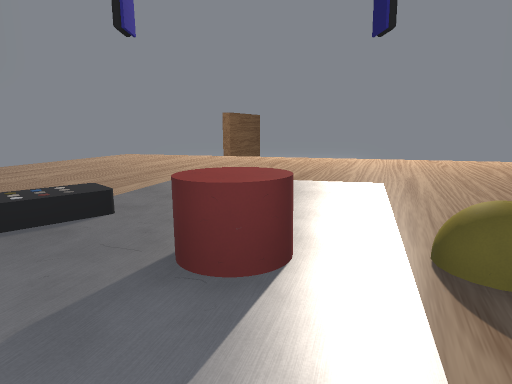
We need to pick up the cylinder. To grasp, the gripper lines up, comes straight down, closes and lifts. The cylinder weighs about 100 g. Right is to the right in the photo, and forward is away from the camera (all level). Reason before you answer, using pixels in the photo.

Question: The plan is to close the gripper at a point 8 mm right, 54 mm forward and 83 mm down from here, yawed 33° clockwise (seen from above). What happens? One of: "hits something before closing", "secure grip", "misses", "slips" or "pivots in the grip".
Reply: Open fingertips: [204, 194] and [354, 211]
Their height above the table: 19 mm
Way in: clear.
Between the pads: nothing. They close 5 mm to the side of it.
Answer: misses
